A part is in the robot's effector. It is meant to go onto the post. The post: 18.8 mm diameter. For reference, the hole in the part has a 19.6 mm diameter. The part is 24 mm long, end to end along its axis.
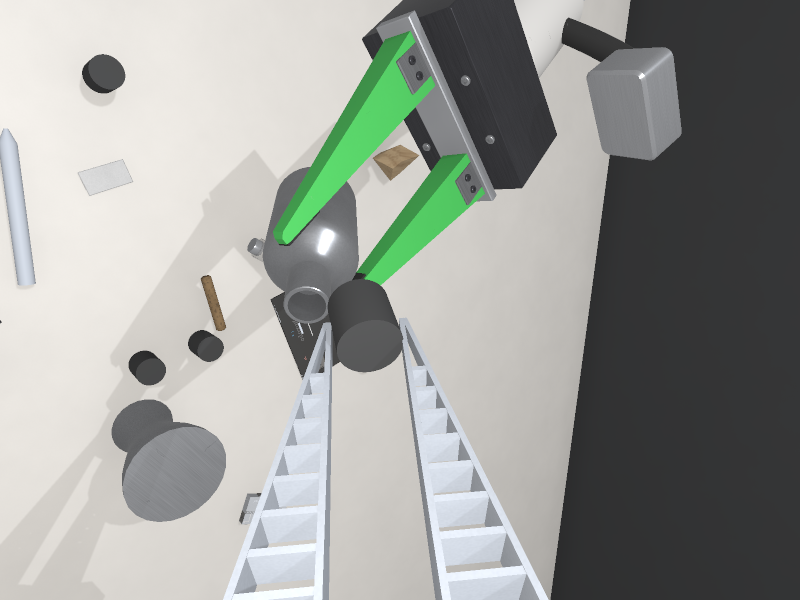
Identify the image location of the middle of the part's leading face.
(357, 304)

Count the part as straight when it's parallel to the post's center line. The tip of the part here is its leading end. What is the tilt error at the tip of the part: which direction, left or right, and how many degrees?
Left, 8°

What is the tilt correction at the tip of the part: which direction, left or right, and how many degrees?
Right, 8°

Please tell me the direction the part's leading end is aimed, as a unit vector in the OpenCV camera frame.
[-0.24, -0.57, 0.79]

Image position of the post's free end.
(307, 306)

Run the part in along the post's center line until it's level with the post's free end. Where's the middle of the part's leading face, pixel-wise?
(356, 279)

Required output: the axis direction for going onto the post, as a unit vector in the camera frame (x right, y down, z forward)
[-0.09, -0.59, 0.80]

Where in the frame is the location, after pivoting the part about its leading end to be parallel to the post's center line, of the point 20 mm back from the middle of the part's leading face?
(359, 339)

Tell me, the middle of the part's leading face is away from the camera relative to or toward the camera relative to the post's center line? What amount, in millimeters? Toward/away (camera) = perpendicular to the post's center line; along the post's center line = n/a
toward, 13.7 mm

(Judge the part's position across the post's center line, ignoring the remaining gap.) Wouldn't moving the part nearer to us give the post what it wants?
No

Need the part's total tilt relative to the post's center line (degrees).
8°
